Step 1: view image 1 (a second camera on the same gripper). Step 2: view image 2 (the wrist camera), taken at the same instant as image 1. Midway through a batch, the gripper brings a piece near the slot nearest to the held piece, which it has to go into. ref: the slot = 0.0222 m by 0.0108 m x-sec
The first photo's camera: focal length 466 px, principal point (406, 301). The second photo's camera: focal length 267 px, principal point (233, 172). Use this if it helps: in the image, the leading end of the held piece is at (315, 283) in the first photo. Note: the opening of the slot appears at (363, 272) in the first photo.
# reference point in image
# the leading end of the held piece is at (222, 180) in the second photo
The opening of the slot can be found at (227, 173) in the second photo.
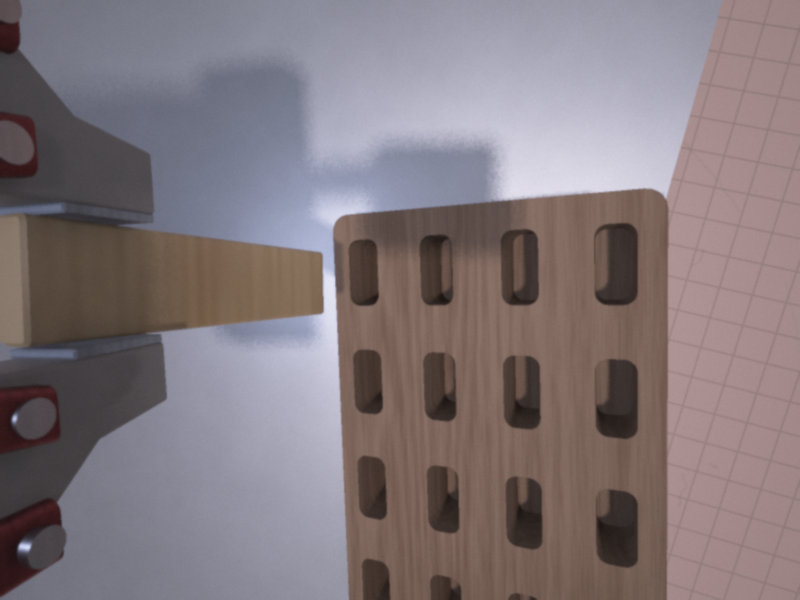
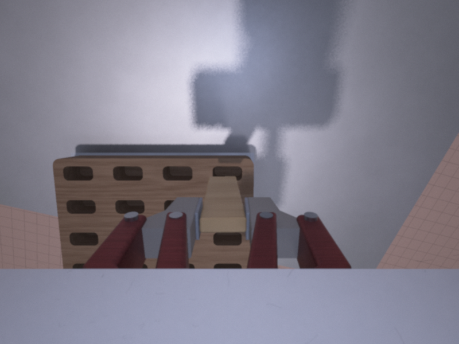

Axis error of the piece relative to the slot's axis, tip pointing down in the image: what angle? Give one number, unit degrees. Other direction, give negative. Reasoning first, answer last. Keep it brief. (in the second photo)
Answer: Tip at (222, 180)
50 mm back along its center line: (222, 205)
If it were straight, that would be at (218, 200)
The difference has a component of 4.4 px down in the image
At about 2.13 px/mm, that's 4.4 / 2.13 = 2.1 mm
Its back end leans asin(2.1 / 50) = 2° that way, so its tip points up in the image
Answer: -2
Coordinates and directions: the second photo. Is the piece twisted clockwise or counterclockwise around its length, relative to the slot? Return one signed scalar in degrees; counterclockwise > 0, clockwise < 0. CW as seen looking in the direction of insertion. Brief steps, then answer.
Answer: Across its tip, its midline runs from (209, 180) to (235, 180)
Matched to the slot, that would run from (209, 180) to (235, 180)
So it's rolled about 0°
Answer: 0
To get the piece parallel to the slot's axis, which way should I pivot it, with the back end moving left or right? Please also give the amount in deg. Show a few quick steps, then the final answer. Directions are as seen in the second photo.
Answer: Tip at (222, 180)
50 mm back along its center line: (222, 205)
If it were straight, that would be at (218, 200)
The difference has a component of 4.6 px right
At about 2.2 px/mm, that's 4.6 / 2.2 = 2.1 mm
Its back end leans asin(2.1 / 50) = 2° that way, so its tip points left
Answer: left, 2 degrees
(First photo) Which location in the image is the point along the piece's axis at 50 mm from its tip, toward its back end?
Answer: (166, 281)
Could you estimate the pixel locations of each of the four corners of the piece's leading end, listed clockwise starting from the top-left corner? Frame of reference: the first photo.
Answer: (307, 254), (322, 253), (323, 312), (308, 312)
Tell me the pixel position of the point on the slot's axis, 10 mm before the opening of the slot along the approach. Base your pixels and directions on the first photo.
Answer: (348, 273)
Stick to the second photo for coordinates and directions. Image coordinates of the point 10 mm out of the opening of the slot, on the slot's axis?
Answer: (227, 175)
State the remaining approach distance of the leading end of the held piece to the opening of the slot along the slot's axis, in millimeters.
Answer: 29.2 mm
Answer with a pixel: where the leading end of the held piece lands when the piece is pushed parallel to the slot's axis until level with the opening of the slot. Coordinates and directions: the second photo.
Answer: (224, 173)
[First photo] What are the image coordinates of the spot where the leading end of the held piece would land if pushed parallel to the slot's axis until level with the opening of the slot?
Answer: (364, 279)
